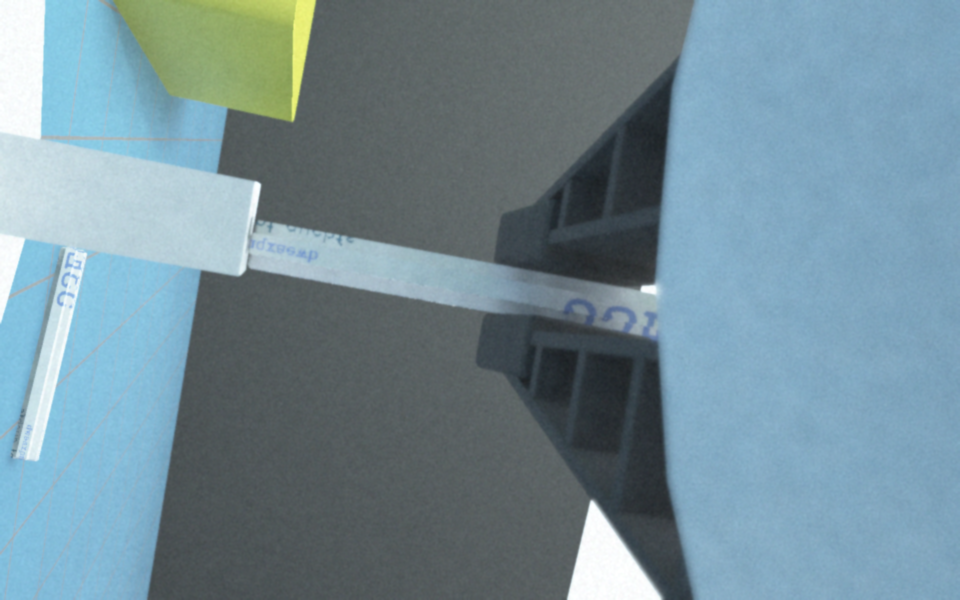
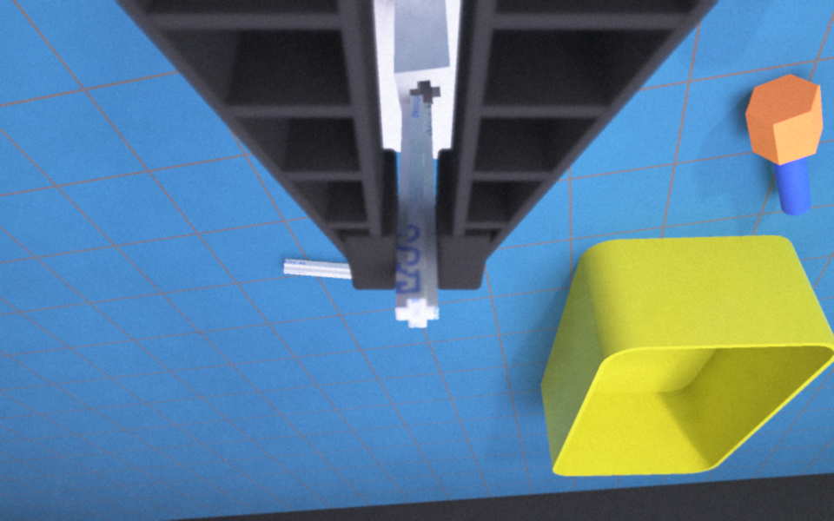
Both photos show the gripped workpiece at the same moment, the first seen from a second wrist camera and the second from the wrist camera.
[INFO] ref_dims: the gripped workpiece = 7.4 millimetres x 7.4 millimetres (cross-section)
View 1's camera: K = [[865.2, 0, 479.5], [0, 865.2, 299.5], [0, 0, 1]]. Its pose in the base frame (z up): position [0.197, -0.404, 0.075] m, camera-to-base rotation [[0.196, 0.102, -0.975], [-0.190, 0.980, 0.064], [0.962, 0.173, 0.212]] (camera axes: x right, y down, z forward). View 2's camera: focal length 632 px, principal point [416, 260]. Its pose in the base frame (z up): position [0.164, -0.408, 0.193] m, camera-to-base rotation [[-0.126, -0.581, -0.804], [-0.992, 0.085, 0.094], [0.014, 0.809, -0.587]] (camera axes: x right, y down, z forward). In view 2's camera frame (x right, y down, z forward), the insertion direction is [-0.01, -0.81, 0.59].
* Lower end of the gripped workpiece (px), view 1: [253, 244]
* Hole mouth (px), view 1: [250, 228]
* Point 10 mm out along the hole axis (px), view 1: [316, 240]
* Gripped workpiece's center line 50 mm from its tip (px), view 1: [569, 302]
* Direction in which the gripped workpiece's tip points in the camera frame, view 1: [-0.98, -0.18, -0.04]
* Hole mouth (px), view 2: [425, 93]
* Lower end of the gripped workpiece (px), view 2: [417, 107]
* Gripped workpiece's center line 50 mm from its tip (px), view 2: [417, 242]
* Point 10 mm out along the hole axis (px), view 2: [426, 120]
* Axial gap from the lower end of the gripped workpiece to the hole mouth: 0.7 mm
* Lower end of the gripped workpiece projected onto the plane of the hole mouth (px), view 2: [416, 105]
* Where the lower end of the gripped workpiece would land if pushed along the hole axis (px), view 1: [248, 243]

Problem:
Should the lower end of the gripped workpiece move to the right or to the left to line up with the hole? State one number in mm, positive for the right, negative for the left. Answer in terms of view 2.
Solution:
2.1

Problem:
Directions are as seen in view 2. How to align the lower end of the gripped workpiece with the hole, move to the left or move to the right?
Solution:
Right

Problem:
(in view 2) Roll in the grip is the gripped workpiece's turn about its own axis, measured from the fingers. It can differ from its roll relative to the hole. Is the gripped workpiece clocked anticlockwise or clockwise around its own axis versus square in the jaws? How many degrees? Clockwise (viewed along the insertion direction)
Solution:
Anticlockwise, 2 deg

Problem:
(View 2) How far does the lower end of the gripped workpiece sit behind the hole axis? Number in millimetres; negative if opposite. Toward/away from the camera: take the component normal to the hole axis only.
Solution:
3.9

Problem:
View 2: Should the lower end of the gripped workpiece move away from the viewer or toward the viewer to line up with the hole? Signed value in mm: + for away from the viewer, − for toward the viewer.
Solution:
-3.9

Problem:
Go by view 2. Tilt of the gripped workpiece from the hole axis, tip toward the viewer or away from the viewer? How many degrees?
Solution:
Away, 10 deg

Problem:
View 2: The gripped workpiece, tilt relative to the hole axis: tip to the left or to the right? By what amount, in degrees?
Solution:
Right, 1 deg
